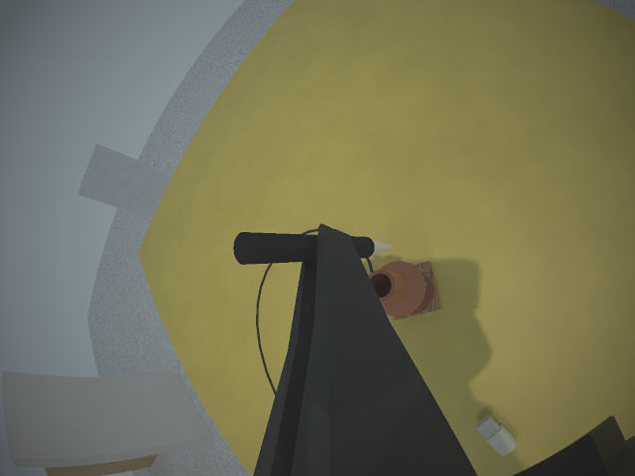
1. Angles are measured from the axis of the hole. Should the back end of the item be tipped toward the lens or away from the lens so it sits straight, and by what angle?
Toward the lens, 7°
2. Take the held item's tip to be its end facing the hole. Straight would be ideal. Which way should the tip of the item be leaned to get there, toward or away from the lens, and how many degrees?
Away from the lens, 7°
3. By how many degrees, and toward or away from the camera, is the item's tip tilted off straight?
7 degrees, toward the camera.
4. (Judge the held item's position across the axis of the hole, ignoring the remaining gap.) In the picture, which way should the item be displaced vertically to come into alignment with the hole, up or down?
Down
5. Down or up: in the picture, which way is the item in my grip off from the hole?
up
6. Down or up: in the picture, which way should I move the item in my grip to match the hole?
down
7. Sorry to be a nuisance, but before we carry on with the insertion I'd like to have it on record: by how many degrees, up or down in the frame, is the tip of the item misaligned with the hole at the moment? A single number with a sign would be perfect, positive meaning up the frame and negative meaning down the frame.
+14°
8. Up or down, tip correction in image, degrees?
Down 14°
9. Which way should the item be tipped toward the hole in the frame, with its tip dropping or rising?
dropping
